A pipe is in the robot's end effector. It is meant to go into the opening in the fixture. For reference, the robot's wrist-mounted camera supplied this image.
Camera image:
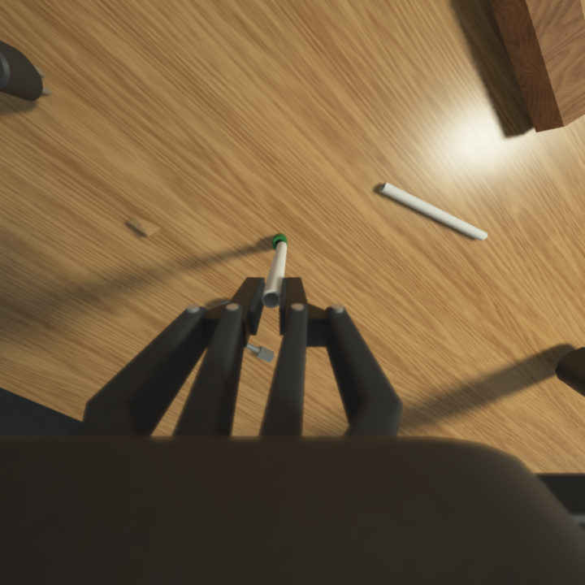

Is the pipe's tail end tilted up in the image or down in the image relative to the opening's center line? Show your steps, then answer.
Leading end at x=282, y=246
50 mm back along its center line: x=279, y=258
If it were straight, that would be at x=282, y=260
The difference has a component of 1.7 px up in the image
At about 1.21 px/mm, that's 1.7 / 1.21 = 1.4 mm
Its tail end leans asin(1.4 / 50) = 2° that way, so its leading end points down in the image
Final answer: up
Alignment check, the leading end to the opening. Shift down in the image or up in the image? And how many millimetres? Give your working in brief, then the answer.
Leading end at x=282, y=246, opening at x=279, y=244
Gap along the axis ≈ 6.1 mm
Pushed straight in, it lands at x=282, y=245
Its miss has a component of 0.8 px down in the image
Scale that way ≈ 0.98 px/mm
Offset = 0.8 / 0.98 = 0.8 mm
Final answer: up, 0.8 mm
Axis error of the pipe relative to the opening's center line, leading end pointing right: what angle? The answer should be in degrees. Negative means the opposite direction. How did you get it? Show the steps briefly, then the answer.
Leading end at x=282, y=246
50 mm back along its center line: x=279, y=258
If it were straight, that would be at x=282, y=260
The difference has a component of 2.9 px left
At about 1.24 px/mm, that's 2.9 / 1.24 = 2.3 mm
Its tail end leans asin(2.3 / 50) = 3° that way, so its leading end points right
Final answer: 3
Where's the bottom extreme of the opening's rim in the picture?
x=279, y=249
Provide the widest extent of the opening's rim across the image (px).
10 px
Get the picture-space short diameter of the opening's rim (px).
10 px
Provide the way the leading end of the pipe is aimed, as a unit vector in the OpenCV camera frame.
[0.00, -0.38, 0.93]
